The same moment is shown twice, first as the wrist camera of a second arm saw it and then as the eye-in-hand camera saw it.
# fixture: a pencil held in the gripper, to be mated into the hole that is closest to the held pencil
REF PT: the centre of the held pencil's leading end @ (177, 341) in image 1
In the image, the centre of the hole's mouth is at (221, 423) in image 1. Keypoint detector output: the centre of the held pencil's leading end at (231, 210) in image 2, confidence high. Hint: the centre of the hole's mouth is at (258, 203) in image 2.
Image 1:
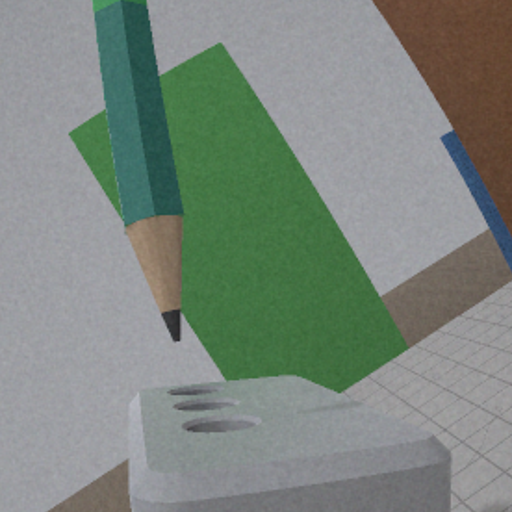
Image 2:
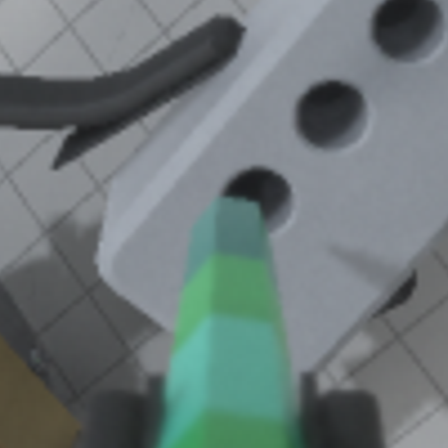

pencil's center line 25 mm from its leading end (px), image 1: (142, 158)
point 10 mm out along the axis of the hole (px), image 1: (215, 347)
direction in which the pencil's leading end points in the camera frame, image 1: [0.21, 0.98, 0.05]
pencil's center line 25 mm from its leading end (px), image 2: (231, 248)
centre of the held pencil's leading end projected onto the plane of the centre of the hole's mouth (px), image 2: (229, 181)
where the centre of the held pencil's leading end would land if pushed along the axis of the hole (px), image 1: (184, 426)
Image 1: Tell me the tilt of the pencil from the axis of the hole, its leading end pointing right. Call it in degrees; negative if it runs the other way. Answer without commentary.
8
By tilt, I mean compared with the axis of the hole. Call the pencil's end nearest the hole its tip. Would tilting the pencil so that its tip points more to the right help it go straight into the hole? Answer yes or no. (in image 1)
no
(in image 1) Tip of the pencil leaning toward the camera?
Yes
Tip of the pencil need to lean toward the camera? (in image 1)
No
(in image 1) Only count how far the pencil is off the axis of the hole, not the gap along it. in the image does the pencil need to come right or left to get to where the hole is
right
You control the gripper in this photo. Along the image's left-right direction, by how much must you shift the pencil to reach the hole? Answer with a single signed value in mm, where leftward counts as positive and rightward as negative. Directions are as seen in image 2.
-3.5 mm
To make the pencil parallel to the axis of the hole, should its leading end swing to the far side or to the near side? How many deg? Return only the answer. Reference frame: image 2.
10 deg to the near side
